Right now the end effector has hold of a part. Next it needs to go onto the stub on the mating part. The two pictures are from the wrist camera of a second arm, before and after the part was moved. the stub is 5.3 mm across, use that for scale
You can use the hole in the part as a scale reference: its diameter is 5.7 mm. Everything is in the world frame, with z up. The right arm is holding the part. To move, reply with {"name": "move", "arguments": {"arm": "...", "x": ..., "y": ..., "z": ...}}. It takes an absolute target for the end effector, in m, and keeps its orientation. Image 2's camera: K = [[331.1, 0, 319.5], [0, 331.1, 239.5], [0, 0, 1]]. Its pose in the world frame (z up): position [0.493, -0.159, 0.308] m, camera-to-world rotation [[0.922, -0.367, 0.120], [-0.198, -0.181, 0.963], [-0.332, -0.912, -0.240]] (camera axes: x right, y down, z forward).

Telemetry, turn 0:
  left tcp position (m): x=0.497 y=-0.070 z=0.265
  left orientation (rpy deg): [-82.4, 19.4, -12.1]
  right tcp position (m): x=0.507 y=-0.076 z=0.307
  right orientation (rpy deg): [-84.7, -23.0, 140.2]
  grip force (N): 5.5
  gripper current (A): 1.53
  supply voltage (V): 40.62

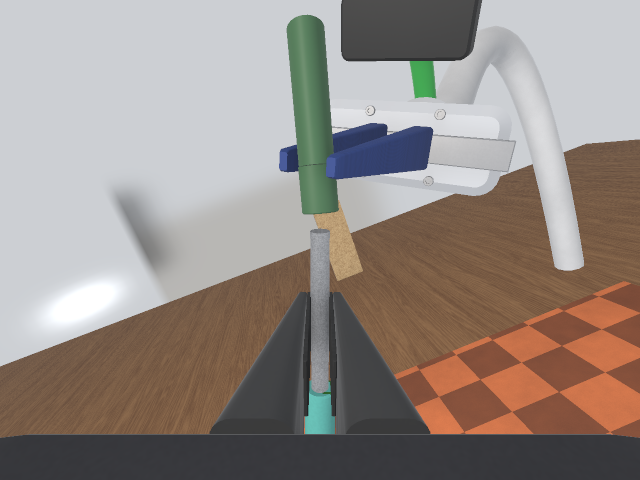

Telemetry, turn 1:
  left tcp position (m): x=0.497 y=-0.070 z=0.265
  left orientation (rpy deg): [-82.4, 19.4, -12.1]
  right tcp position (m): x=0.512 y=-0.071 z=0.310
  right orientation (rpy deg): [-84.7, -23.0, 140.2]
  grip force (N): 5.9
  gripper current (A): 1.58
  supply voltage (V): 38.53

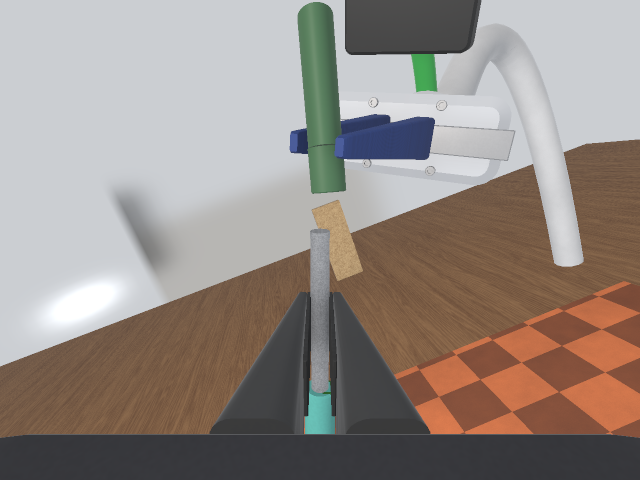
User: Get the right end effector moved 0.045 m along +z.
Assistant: {"name": "move", "arguments": {"arm": "right", "x": 0.512, "y": -0.071, "z": 0.355}}
